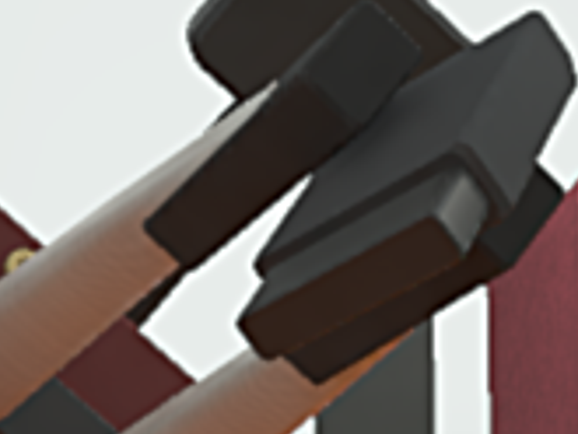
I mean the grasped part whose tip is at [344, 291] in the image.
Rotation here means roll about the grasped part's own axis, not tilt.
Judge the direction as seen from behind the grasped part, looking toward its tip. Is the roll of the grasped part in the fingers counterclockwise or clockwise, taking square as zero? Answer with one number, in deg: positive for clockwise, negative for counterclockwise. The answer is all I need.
-12.0

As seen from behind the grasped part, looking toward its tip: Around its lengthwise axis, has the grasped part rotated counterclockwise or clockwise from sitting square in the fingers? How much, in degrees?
counterclockwise, 12.0°

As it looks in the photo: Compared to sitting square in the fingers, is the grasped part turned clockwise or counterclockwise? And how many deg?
clockwise, 12.0°

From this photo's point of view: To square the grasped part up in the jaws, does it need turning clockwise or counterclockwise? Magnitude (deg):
counterclockwise, 12.0°
